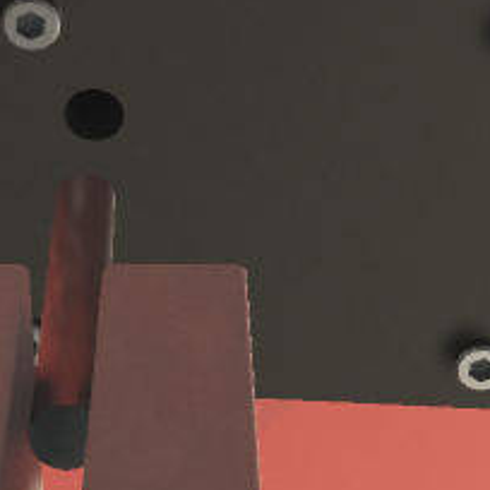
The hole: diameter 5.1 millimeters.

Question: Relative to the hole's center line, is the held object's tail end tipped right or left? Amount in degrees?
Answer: 1° right

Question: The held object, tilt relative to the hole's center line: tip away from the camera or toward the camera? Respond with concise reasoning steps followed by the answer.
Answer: If it were straight, the held object would be seen about 33° from end-on
It's seen about 23° from end-on
Its tail end leans 33 - 23 = 10° toward the camera, so its tip points away from the camera
=> away

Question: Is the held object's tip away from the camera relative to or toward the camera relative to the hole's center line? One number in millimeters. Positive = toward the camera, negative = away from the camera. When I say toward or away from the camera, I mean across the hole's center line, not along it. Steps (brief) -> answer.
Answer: Tip at [85, 199], hole at [93, 114]
Gap along the axis ≈ 13.0 mm
Pushed straight in, it lands at [94, 114]
Its miss has a component of 0.1 px toward the camera
Scale that way ≈ 10.12 px/mm
Offset = 0.1 / 10.12 = 0.0 mm
=> 0.0

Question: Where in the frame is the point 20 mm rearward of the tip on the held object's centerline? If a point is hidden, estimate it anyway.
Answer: [76, 309]

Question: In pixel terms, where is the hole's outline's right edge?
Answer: [123, 118]

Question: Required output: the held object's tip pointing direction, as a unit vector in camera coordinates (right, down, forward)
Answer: [-0.04, -0.32, 0.95]
